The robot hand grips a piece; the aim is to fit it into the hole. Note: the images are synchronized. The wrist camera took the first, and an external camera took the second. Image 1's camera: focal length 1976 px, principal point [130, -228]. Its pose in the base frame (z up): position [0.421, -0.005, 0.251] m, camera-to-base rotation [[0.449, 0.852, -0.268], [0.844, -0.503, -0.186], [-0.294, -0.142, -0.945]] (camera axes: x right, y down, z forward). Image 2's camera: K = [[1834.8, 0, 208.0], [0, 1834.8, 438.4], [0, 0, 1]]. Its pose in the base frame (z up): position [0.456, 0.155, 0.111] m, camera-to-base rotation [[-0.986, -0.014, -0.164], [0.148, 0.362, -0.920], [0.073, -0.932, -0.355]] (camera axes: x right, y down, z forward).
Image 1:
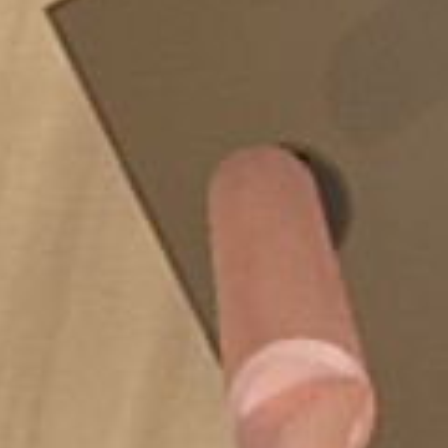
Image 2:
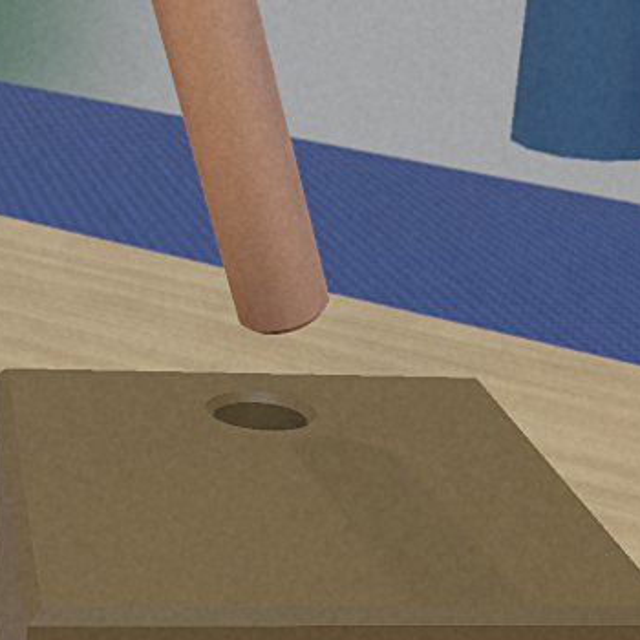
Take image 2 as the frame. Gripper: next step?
Tilt the piece's rear end 17° to the right and 12° away from the viewer, pivoting on its leading end. Shift the piece 1.9 mm to the left. Then guide it straight in.
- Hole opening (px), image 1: [289, 207]
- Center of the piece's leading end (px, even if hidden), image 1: [261, 196]
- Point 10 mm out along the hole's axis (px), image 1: [268, 213]
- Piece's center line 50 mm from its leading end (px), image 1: [296, 388]
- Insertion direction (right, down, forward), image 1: [0.29, 0.14, 0.95]
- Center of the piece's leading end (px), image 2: [285, 315]
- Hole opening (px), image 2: [261, 410]
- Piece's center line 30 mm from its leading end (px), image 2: [226, 86]
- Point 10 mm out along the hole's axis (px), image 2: [268, 333]
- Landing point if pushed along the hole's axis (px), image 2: [276, 413]
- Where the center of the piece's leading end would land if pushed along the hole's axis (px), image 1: [288, 189]

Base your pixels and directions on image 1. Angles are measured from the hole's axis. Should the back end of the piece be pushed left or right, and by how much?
Left, 16°

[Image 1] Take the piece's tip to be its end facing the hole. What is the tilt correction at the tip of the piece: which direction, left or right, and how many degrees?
Right, 16°

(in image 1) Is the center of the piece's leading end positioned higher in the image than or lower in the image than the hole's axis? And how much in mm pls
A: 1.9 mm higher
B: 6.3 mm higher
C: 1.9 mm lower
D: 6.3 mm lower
A

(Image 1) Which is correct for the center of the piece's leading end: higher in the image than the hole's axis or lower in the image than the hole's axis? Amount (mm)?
Higher, 1.9 mm
